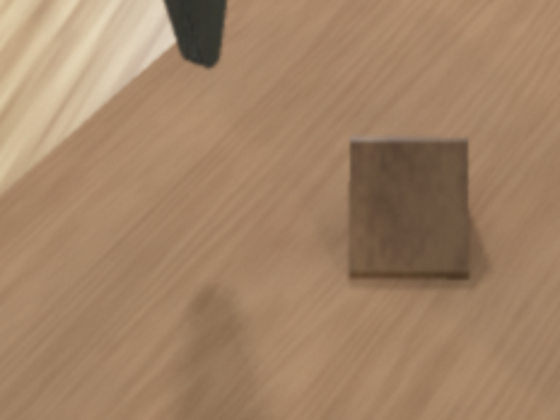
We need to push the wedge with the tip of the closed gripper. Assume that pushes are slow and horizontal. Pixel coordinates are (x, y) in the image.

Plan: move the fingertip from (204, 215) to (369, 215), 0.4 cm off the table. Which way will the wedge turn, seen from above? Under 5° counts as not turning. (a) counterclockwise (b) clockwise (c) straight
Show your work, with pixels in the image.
In the image, it goes mostly right.
The center of mass is at (408, 205). Projected to the push's height, it's at (408, 215).
The push's line passes through the center of mass.
Pushing right, through the center of mass, slides it with almost no turn.
Answer: c
